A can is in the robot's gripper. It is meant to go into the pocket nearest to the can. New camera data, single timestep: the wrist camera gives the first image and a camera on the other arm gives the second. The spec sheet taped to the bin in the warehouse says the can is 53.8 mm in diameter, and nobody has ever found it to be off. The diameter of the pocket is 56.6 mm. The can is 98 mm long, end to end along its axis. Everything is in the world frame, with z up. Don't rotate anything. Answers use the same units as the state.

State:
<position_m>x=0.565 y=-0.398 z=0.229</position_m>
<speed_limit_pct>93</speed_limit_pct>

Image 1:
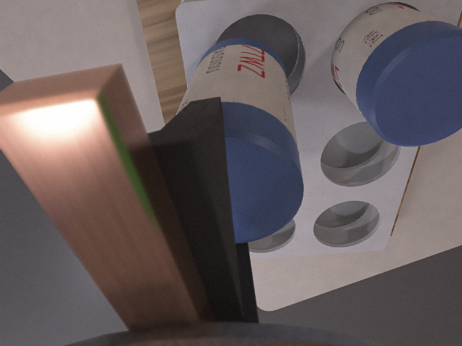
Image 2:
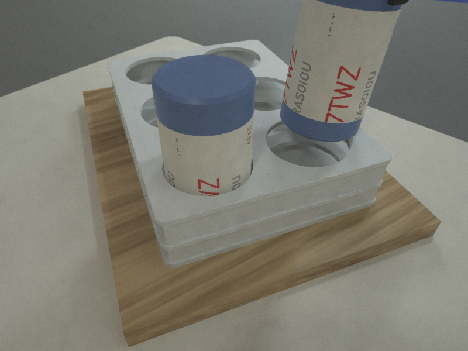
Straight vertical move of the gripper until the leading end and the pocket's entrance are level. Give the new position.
x=0.565 y=-0.398 z=0.221
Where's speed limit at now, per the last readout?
93%
